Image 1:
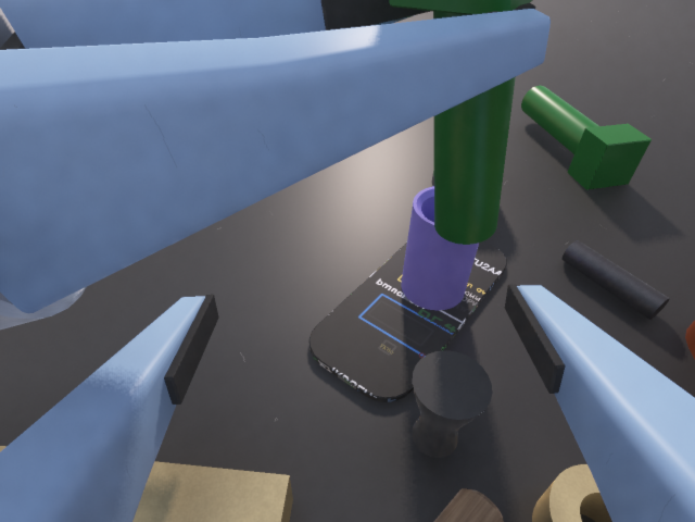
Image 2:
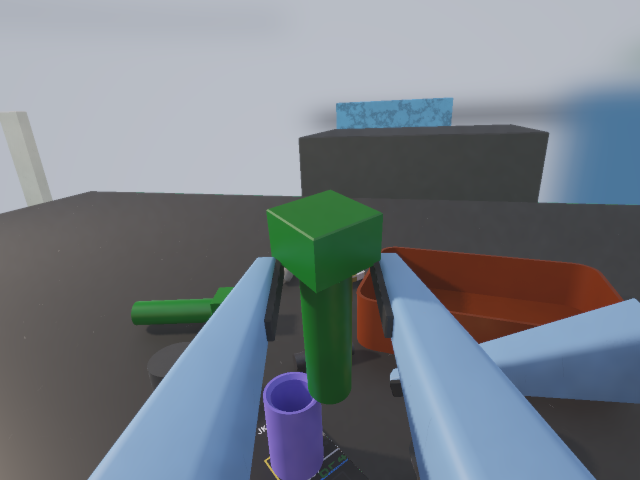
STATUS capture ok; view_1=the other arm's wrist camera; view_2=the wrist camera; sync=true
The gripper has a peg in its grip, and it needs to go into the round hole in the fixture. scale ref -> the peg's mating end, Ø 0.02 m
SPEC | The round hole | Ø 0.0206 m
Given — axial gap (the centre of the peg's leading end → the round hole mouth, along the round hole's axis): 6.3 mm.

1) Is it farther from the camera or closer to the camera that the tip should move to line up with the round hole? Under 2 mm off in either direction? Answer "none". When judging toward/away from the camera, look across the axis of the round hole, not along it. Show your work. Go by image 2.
Image 2: tip at (329, 385), round hole at (291, 391)
Image 1: tip at (465, 223), round hole at (450, 206)
Let g be the gap along the axis, d the offset away from image 2's camera, and s the offset to the right in image 2
s ≈ 17.7 mm
In image 2 it looks 0.7 mm out along the axis: 0.74 g + 0.67 d - 0.04 s = 0.7
In image 1 it looks 6.0 mm across the axis (right is positive): 0.83 d + 0.56 s = 6.0
Solving: g = 6.2 mm, d = -4.7 mm
Answer: Farther
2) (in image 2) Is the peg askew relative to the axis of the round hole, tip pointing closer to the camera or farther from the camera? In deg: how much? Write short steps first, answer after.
If it were straight, the peg would be seen about 48° from end-on
It's seen about 39° from end-on
Its top leans 48 - 39 = 9° closer to the camera, so its tip points farther from the camera
Answer: Farther, 9°
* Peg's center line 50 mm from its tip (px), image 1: (474, 71)
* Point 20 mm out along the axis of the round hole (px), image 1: (460, 157)
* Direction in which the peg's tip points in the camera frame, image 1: [0.13, 0.69, 0.72]
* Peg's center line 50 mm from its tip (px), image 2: (326, 298)
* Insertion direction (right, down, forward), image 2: [0.04, 0.94, 0.34]
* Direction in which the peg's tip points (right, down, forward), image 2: [0.04, 0.87, 0.49]
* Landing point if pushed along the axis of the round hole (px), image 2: (330, 395)
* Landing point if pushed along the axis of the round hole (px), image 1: (461, 238)
